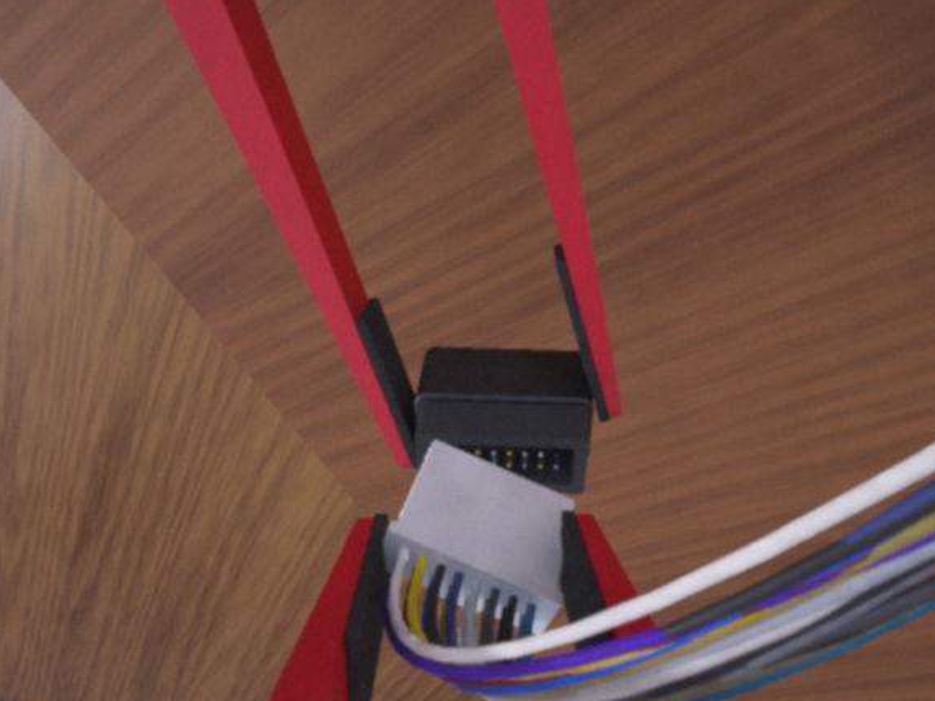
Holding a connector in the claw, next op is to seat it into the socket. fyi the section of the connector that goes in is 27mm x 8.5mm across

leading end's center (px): [497, 484]
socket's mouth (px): [501, 464]
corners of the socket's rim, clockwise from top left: [426, 443], [576, 448], [572, 485], [429, 479]
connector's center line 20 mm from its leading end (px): [469, 571]
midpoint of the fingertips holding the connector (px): [475, 548]
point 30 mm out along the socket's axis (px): [493, 593]
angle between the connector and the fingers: 25°
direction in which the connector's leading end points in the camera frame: [0.22, -0.56, 0.80]
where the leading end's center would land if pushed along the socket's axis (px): [499, 449]

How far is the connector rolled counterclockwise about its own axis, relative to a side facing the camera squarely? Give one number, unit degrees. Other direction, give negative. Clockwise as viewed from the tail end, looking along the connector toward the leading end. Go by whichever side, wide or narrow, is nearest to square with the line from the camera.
-8

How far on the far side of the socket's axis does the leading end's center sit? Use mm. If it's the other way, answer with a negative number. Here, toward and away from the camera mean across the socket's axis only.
-4

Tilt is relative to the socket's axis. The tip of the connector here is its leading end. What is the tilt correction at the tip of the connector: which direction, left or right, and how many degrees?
Left, 10°

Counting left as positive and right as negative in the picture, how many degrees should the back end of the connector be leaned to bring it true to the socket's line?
-10°

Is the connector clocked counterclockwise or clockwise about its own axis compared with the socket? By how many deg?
clockwise, 20°

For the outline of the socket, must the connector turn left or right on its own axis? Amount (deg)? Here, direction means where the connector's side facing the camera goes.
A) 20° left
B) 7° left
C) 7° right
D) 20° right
A

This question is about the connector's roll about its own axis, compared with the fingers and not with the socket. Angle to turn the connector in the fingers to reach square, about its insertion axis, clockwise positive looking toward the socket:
-20°
